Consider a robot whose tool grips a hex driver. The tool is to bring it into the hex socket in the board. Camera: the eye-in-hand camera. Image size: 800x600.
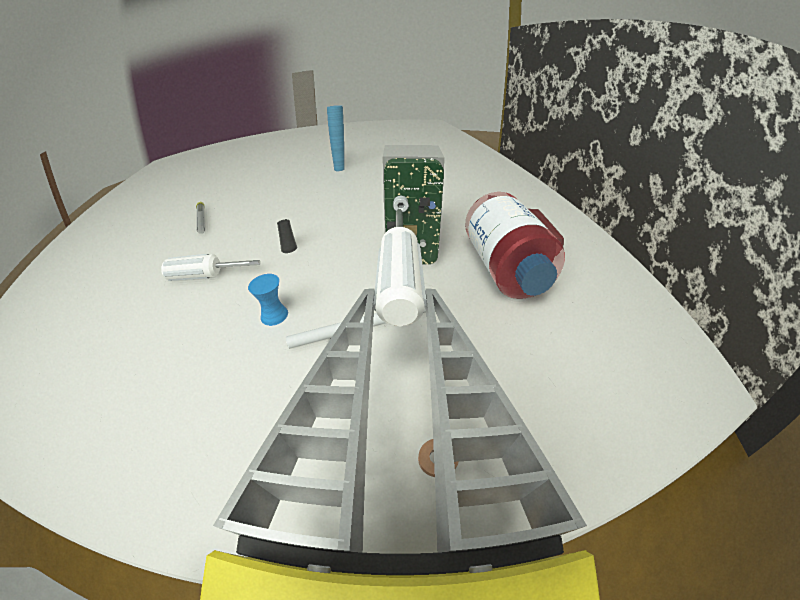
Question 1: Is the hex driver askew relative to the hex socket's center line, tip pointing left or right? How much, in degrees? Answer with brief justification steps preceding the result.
Tip at (399, 211)
50 mm back along its center line: (399, 243)
If it were straight, that would be at (399, 247)
The difference has a component of 0.3 px right
At about 1.71 px/mm, that's 0.3 / 1.71 = 0.2 mm
Its rear end leans asin(0.2 / 50) = 0° that way
So: 0°
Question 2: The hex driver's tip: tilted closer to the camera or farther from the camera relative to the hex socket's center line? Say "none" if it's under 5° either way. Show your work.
Tip at (399, 211)
50 mm back along its center line: (399, 243)
If it were straight, that would be at (399, 247)
The difference has a component of 3.6 px closer to the camera
At about 1.46 px/mm, that's 3.6 / 1.46 = 2.5 mm
Its rear end leans asin(2.5 / 50) = 3° that way, so its tip points farther from the camera
So: none
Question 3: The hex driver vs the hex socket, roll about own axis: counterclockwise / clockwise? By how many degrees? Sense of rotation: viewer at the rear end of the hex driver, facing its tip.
Hard to tell from this view: somewhere between 20° clockwise and 22° counterclockwise. I'd look again from closer, or from another side.
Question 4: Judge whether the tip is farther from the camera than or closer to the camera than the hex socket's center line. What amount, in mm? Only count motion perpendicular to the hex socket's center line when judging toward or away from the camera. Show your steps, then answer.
Tip at (399, 211), hex socket at (400, 205)
Gap along the axis ≈ 11.1 mm
Pushed straight in, it lands at (399, 205)
Its miss has a component of 0.4 px closer to the camera
Scale that way ≈ 1.2 px/mm
Offset = 0.4 / 1.2 = 0.3 mm
So: closer, 0.3 mm
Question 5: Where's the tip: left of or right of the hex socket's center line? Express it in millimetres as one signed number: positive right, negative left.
-1.2
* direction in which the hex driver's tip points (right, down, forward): [0.00, -0.62, 0.79]
